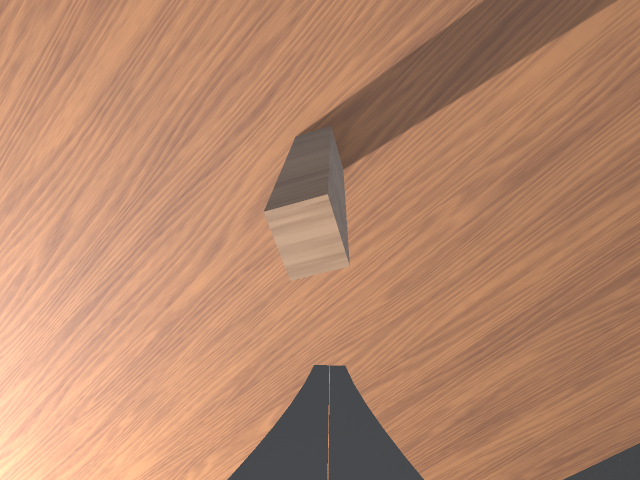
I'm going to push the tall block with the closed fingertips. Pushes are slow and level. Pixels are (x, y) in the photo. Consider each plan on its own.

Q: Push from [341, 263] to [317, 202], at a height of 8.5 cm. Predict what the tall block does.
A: It starts to tip over.

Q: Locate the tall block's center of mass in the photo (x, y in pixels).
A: [315, 184]

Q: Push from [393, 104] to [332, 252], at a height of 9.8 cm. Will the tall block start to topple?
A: Yes.
